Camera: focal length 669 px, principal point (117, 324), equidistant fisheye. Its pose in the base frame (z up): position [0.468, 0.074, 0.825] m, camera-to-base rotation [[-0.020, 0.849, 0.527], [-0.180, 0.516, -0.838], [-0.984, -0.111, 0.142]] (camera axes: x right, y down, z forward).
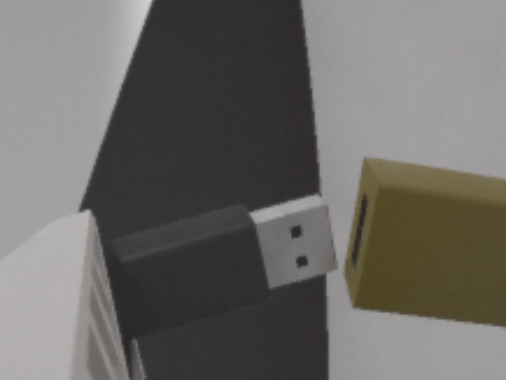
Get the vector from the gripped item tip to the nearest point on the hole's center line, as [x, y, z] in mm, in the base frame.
[-0.8, 0.0, 0.0]
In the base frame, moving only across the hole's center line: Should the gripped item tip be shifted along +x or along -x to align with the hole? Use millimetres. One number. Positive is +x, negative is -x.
-0.8
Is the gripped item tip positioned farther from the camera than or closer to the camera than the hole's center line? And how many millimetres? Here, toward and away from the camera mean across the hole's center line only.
0.3 mm farther
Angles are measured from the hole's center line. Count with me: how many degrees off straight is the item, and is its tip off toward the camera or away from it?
4 degrees, away from the camera.
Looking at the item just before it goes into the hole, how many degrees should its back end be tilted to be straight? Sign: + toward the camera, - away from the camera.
-4°
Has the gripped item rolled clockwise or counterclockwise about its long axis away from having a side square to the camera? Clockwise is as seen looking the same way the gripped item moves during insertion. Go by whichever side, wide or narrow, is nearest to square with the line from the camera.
Clockwise
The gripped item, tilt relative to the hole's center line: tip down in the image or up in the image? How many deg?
21° up
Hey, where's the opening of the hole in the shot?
(359, 231)
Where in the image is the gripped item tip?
(328, 232)
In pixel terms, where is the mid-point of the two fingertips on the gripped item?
(94, 281)
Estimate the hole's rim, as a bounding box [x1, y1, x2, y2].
[351, 190, 368, 271]
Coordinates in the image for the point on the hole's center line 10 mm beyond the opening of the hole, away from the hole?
(299, 223)
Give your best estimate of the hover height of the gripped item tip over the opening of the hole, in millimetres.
5.0
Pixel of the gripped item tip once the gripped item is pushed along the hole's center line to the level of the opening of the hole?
(358, 235)
